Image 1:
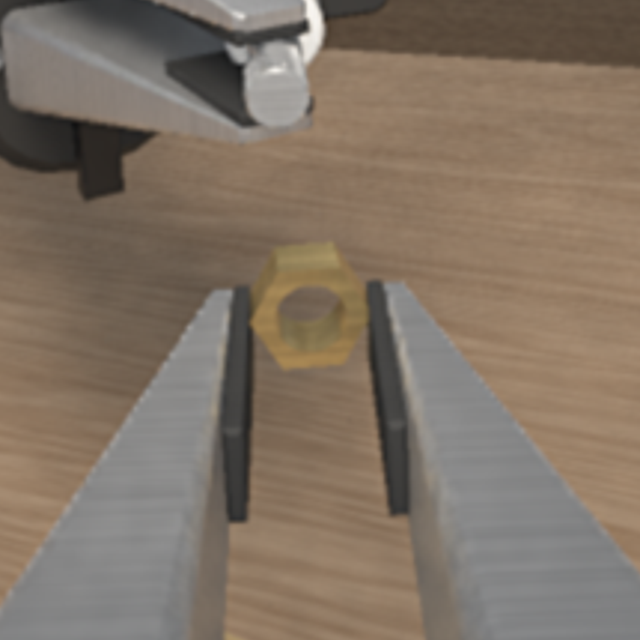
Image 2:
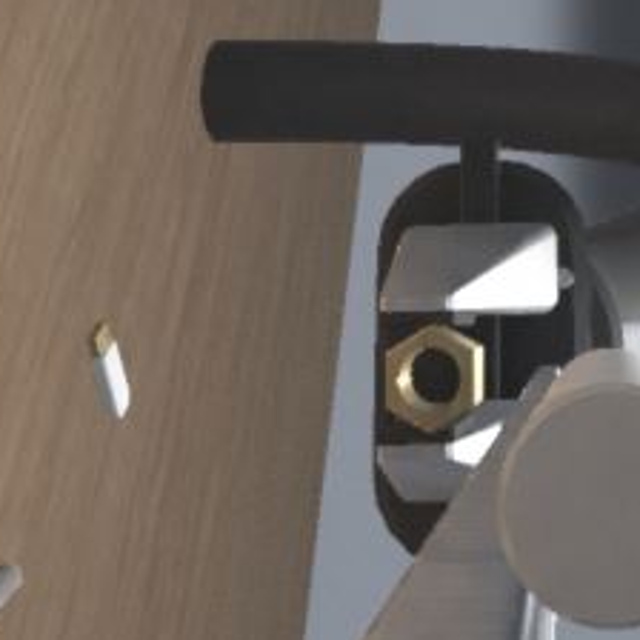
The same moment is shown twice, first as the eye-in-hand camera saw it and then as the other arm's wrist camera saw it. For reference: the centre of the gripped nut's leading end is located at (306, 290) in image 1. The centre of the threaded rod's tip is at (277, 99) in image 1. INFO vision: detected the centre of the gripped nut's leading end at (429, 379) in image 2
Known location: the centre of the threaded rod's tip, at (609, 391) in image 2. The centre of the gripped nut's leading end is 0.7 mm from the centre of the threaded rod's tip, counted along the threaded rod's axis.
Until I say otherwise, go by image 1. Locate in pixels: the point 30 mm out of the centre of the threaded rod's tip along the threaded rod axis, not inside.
(284, 209)
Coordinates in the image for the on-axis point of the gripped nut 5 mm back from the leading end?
(309, 310)
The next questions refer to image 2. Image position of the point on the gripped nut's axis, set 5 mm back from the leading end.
(436, 375)
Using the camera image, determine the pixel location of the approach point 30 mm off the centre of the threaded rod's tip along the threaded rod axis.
(609, 374)
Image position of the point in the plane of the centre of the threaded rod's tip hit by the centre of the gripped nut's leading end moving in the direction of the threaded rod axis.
(429, 379)
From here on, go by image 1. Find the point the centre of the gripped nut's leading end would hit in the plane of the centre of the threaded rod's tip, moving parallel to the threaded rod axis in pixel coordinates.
(306, 287)
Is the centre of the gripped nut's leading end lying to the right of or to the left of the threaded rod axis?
Right
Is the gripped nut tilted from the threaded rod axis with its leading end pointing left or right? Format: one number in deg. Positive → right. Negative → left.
-2
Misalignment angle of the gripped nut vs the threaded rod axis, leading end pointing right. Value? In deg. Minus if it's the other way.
-2
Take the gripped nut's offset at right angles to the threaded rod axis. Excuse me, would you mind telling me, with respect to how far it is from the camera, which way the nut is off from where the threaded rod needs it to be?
Too far from the camera
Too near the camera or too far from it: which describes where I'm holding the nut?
Too far from it.
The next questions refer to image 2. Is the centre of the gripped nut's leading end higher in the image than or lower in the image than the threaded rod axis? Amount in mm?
Higher, 1.6 mm
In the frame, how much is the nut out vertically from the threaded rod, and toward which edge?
1.6 mm, toward the top edge
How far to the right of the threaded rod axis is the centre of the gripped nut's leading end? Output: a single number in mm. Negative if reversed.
-25.5
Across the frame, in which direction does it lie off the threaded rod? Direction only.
left
